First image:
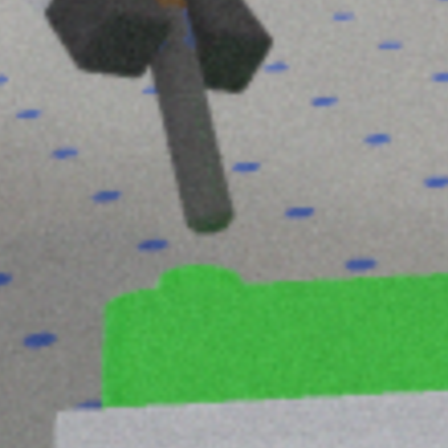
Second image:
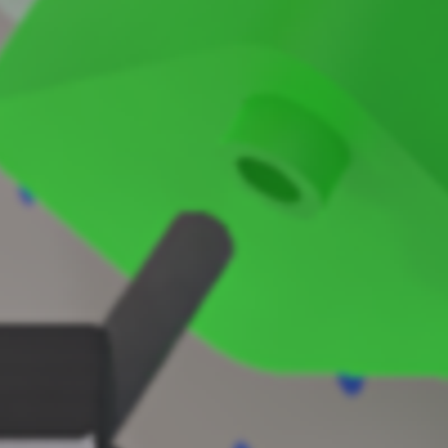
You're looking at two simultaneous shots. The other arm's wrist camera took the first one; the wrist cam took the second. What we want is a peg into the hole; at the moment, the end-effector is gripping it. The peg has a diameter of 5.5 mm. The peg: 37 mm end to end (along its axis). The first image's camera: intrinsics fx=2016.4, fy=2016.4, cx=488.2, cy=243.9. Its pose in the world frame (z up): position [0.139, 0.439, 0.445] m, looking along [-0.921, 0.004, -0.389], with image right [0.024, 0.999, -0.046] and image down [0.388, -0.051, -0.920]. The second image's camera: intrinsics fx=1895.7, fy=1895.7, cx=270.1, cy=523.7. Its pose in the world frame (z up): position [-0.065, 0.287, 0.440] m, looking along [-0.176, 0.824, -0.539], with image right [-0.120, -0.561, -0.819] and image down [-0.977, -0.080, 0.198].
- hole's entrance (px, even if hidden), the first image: x=200, y=281
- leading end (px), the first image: x=212, y=228
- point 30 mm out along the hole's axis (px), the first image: x=202, y=42
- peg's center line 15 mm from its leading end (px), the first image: x=183, y=104
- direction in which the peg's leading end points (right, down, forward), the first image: [0.25, 0.93, -0.26]
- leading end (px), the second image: x=209, y=228
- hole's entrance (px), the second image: x=268, y=180
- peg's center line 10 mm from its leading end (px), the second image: x=147, y=322
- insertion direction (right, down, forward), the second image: [0.48, -0.84, 0.25]
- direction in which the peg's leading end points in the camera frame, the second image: [0.44, -0.76, 0.47]
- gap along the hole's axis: 6 mm
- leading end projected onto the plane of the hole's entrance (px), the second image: x=245, y=170
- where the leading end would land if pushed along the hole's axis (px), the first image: x=212, y=275
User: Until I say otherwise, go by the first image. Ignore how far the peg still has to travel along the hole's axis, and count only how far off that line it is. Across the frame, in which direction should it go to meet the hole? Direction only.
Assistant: left
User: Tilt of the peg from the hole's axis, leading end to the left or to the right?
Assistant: right
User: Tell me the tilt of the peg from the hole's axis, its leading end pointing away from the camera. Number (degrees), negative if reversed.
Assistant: 6
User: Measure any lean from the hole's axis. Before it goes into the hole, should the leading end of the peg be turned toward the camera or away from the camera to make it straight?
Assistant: toward
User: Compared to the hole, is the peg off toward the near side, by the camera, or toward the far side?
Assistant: Toward the near side, 2 mm.
